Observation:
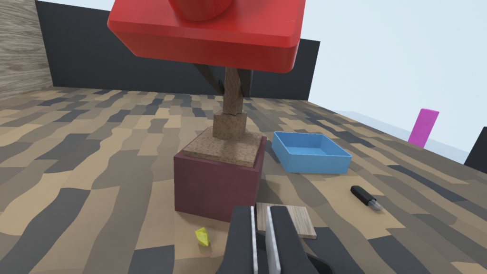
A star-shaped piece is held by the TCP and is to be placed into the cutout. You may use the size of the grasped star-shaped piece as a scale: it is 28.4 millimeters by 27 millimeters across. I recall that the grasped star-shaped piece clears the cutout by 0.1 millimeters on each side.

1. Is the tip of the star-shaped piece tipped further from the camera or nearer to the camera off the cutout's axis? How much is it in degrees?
0°
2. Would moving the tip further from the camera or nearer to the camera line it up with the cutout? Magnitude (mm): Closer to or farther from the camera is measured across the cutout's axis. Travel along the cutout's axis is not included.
Can't tell exactly from this view: probably between 14 mm nearer and 9 mm further. I'd look again from closer, or from another side.
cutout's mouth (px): [231, 113]
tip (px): [231, 112]
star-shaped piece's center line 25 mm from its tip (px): [232, 95]
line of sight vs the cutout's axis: 75°
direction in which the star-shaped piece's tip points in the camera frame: [-0.10, 0.93, 0.35]
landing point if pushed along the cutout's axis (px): [231, 113]
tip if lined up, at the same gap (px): [231, 112]
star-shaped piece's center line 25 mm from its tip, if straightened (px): [232, 95]
